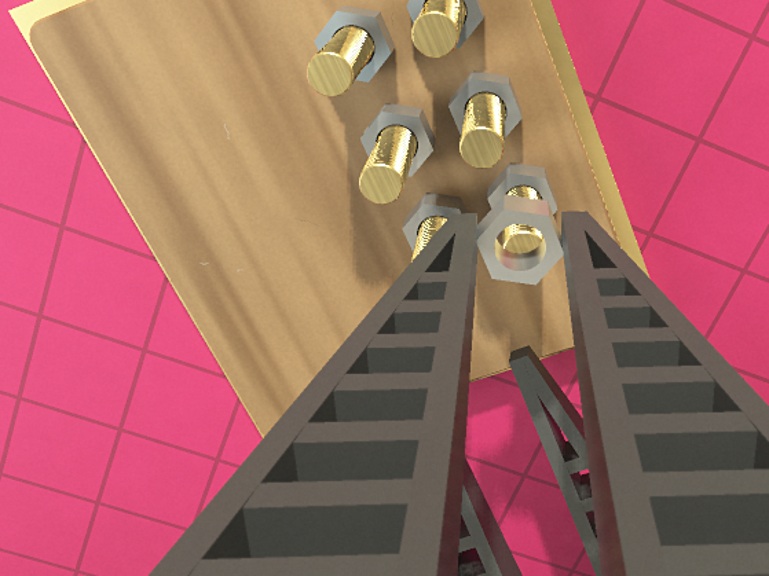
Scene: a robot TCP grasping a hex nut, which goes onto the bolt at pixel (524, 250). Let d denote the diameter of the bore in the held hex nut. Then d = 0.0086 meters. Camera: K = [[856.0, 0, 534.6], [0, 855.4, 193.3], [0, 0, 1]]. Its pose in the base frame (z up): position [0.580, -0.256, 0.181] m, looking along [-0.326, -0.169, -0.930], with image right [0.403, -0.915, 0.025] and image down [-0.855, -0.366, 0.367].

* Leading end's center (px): (519, 231)
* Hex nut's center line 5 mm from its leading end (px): (520, 243)
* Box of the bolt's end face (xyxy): [503, 231, 545, 269]
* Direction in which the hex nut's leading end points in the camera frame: [-0.02, -0.37, 0.93]
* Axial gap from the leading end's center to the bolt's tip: 7.0 mm
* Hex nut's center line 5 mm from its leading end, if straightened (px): (520, 243)
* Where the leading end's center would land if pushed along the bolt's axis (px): (519, 215)
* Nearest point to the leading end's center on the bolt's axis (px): (524, 267)
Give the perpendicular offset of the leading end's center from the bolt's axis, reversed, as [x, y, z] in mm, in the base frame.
[-6.2, -3.6, 0.0]
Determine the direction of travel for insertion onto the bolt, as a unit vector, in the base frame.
[0.00, 0.00, -1.00]
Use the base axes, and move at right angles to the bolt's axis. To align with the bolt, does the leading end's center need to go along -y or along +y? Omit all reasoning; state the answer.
-y
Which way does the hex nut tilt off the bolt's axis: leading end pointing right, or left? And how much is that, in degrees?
0°
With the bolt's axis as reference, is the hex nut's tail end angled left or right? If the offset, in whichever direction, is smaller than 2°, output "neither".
neither
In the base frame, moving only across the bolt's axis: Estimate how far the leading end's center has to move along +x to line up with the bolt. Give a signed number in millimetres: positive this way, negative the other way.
-6.2
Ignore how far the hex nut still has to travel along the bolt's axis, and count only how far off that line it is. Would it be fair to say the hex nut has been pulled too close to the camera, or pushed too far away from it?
pulled
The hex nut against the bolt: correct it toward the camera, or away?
away
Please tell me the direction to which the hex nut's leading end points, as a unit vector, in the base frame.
[0.00, 0.00, -1.00]
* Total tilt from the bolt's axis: 0°
